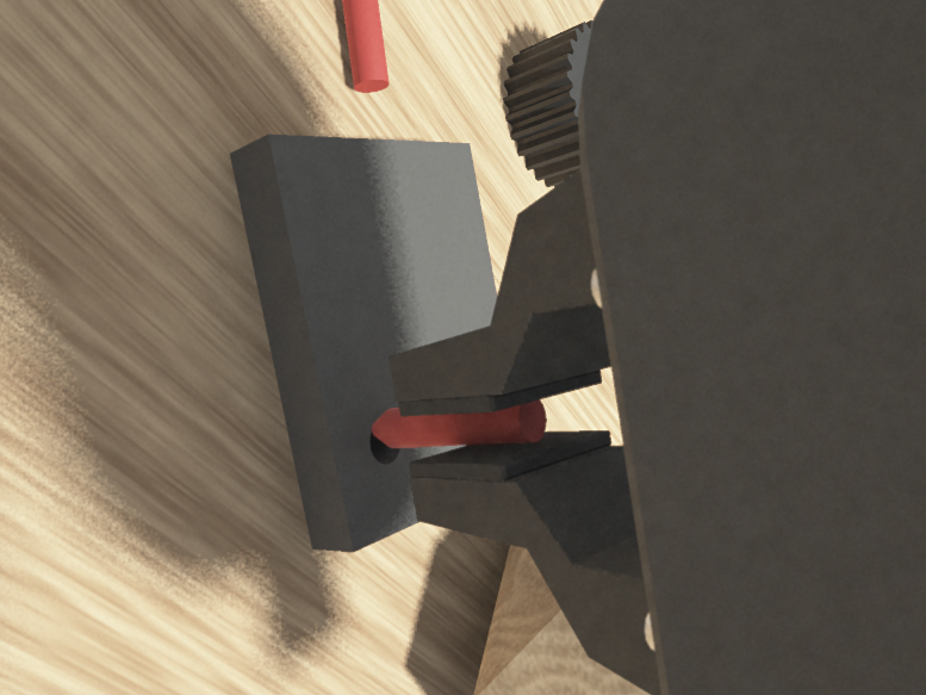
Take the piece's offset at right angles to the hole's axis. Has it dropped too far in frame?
No
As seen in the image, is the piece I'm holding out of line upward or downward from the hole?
upward
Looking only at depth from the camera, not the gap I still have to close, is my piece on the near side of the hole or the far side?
It's on the near side.
